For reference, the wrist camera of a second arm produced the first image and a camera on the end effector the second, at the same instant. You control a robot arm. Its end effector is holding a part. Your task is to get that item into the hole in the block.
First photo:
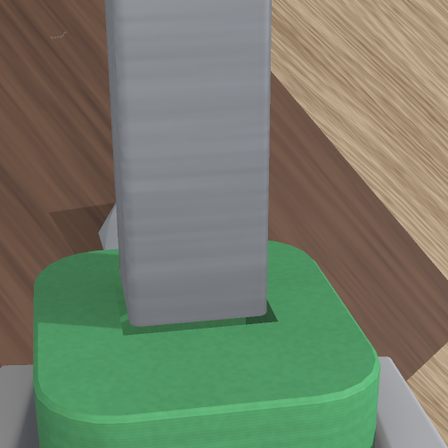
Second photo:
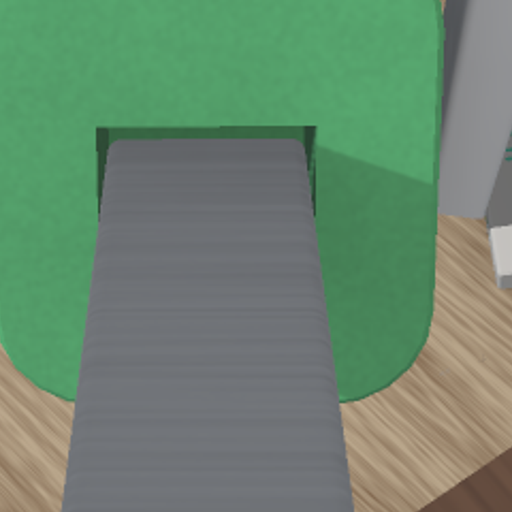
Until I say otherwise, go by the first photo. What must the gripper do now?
It's lined up and straight, so push it straight in.
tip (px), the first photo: x=189, y=290
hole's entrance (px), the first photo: x=189, y=294
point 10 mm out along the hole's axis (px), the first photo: x=188, y=212
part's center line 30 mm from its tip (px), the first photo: x=183, y=24
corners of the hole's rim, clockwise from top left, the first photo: x=111, y=269, x=246, y=259, x=278, y=321, x=123, y=335
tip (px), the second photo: x=206, y=232
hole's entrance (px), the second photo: x=206, y=230
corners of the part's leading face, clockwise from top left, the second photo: x=107, y=139, x=305, y=138, x=302, y=321, x=111, y=322
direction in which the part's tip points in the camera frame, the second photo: [0.02, -0.38, 0.93]
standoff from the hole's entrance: 0 mm
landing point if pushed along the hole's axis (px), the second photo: x=206, y=230
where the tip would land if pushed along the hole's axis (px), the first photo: x=189, y=294
